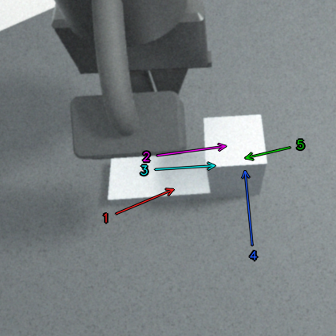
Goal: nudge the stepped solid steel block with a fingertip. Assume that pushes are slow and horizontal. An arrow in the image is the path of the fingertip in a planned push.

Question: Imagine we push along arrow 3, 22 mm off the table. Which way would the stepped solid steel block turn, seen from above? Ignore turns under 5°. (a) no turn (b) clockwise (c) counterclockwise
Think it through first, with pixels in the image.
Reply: The push goes from (155, 169) to (214, 165).
In the image, it goes mostly right.
The center of mass is at (211, 164).
The push's line passes through the center of mass.
Pushing right, through the center of mass, slides it with almost no turn.
Answer: a
